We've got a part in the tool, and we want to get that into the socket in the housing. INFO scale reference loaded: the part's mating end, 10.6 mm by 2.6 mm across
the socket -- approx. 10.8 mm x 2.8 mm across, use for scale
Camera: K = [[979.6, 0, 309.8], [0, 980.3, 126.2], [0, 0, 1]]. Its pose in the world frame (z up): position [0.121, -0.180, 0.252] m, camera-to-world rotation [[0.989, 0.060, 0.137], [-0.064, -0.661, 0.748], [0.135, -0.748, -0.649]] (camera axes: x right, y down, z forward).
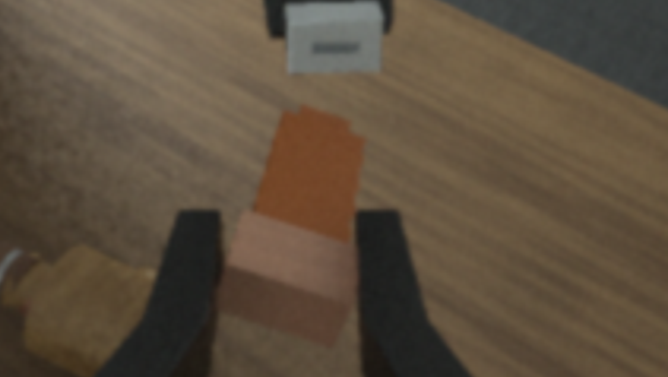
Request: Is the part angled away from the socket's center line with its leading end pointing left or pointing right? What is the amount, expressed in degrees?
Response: Right, 12 degrees
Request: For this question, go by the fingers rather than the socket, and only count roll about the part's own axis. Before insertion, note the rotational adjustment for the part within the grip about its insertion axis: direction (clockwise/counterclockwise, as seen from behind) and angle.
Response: Counterclockwise, 18°
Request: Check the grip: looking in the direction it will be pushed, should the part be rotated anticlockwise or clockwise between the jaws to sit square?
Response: It should be rotated anticlockwise between the jaws.
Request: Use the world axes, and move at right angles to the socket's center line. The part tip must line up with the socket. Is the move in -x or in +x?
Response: +x
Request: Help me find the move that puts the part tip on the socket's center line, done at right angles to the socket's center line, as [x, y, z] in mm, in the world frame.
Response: [4.8, 0.1, 0.7]
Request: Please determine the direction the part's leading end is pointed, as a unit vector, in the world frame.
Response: [0.22, 0.97, -0.09]
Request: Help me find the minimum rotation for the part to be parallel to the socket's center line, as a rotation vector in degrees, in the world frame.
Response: [-2, 2, 12]
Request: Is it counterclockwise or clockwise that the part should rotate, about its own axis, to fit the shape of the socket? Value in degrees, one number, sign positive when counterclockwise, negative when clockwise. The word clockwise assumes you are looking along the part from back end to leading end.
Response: 17
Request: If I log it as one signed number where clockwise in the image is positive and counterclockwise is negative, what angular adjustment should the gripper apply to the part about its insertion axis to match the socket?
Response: -17°
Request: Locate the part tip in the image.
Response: (324, 117)
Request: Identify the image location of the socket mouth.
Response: (335, 48)
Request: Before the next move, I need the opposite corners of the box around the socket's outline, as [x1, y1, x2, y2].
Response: [311, 41, 359, 54]
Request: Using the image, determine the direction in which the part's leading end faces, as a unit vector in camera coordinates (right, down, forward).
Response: [0.14, -0.56, 0.82]
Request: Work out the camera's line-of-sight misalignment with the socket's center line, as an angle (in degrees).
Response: 30 degrees
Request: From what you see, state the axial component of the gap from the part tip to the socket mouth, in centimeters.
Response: 2.75 cm
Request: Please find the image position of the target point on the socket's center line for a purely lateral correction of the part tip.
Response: (348, 116)
